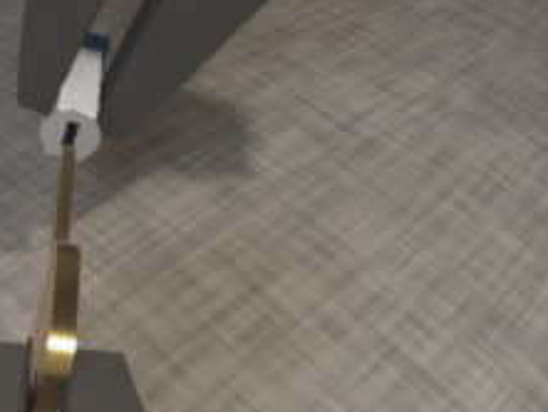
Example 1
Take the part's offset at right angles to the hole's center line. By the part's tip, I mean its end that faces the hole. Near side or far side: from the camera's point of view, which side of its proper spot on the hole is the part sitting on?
Near side

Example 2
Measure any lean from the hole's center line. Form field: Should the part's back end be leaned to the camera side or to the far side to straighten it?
The back end should be leaned 6° to the camera side.
